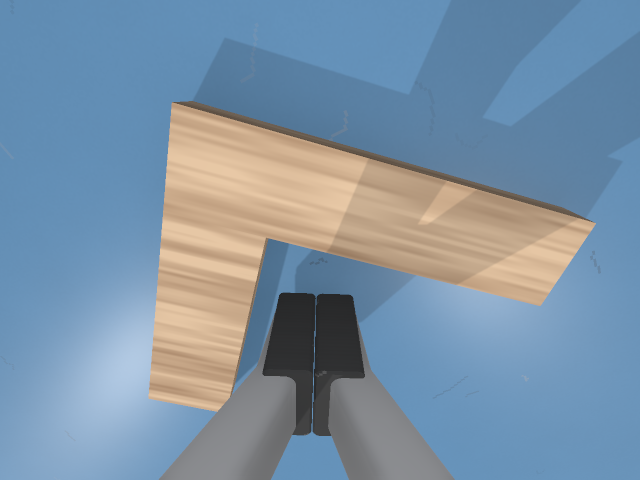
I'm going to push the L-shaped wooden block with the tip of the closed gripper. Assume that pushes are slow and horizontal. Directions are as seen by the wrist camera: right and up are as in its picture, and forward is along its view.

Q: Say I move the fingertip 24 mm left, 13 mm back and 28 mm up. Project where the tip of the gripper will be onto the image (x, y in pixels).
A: [220, 223]

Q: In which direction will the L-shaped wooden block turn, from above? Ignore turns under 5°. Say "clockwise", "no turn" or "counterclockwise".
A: clockwise

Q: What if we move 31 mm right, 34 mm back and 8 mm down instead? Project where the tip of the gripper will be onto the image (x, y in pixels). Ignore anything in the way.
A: [474, 407]

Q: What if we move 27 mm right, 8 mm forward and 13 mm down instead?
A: [400, 354]
